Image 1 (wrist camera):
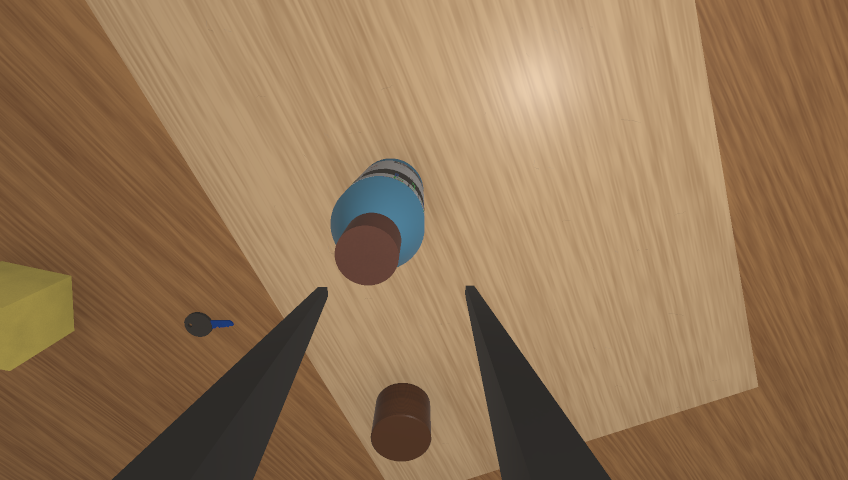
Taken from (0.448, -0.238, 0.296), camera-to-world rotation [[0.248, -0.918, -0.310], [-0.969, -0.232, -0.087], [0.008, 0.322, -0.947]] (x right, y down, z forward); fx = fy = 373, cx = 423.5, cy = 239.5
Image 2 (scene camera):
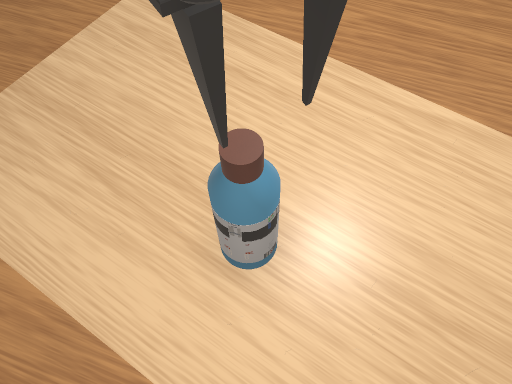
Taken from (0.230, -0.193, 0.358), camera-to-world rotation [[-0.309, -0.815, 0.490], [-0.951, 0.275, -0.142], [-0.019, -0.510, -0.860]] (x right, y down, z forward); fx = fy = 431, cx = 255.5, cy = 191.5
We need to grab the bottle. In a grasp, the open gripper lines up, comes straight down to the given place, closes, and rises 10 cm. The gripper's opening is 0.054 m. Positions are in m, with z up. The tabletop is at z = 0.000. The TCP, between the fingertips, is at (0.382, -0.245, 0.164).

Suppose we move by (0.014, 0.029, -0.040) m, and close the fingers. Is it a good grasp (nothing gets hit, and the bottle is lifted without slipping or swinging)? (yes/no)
no

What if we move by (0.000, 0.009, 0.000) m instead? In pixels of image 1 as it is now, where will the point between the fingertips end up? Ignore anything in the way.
(373, 285)

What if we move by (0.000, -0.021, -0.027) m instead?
(443, 274)

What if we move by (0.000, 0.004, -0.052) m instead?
(395, 244)

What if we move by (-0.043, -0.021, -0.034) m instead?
(422, 342)

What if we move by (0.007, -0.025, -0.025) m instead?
(456, 263)

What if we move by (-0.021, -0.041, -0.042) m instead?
(468, 306)

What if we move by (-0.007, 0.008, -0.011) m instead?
(376, 289)

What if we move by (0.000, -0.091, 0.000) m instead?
(610, 338)
